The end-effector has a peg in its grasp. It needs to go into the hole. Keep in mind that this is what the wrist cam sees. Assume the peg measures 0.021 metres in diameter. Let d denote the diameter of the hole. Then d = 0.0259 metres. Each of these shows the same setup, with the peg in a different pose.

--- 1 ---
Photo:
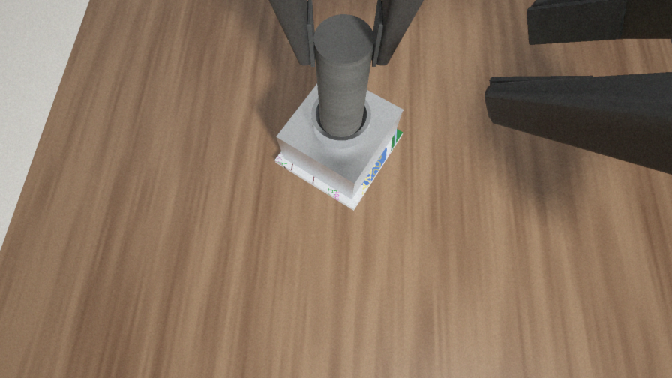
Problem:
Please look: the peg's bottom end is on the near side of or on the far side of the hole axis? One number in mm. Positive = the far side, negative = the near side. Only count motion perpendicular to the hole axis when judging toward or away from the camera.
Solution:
-3
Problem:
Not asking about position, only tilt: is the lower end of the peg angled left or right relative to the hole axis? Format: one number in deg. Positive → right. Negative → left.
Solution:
0.0
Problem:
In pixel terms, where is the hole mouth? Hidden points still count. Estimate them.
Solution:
[341, 113]

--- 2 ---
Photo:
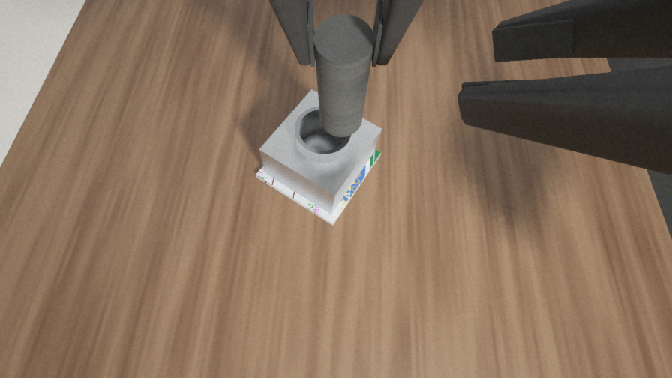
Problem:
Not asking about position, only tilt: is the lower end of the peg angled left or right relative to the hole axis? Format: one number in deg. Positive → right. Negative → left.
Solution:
3.7
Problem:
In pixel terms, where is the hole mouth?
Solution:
[323, 129]
